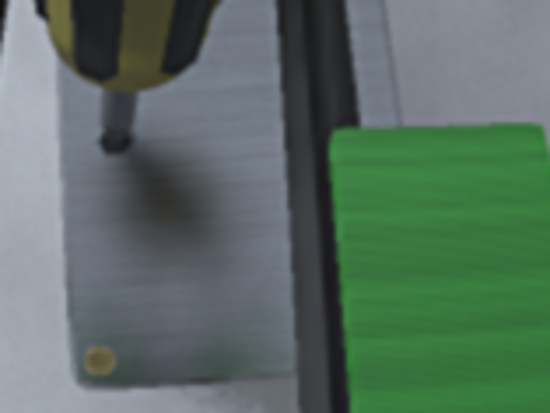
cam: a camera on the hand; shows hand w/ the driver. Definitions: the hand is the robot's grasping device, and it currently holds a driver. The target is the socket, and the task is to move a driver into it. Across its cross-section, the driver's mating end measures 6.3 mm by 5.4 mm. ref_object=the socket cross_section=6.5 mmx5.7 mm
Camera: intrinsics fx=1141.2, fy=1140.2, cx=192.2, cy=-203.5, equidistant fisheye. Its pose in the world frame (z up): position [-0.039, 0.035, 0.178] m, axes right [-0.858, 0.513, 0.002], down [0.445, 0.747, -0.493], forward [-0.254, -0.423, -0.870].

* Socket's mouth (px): (116, 138)
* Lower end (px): (116, 125)
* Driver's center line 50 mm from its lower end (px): (124, 44)
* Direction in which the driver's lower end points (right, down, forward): [-0.08, 0.50, 0.86]
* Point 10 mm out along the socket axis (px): (112, 126)
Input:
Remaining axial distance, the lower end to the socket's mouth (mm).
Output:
Can't tell exactly from nearly end-on: probably 0 to 20 mm. A side view would settle it.
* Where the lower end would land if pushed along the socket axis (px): (117, 129)
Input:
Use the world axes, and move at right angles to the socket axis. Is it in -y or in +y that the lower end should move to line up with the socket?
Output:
+y
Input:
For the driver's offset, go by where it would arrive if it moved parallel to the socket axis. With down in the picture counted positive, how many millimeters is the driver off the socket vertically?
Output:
-1.7 mm
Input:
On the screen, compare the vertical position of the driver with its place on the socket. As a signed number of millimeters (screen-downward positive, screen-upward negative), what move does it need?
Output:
+1.7 mm
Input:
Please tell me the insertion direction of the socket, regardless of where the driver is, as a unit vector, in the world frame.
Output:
[0.00, 0.00, -1.00]
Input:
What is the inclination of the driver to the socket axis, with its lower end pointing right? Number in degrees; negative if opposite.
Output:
-4.7
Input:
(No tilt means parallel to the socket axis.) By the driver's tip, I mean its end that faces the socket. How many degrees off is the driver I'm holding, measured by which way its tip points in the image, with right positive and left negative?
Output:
-4.7°
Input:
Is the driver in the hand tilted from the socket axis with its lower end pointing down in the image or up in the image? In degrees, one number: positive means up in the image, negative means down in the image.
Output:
-0.5
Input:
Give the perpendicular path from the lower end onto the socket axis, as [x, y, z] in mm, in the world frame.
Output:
[1.1, 1.4, 0.0]
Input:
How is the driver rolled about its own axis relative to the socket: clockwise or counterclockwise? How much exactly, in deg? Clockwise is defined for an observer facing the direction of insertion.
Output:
Clockwise, 4.7°
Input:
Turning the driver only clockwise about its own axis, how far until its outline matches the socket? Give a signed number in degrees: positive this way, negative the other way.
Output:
-4.7
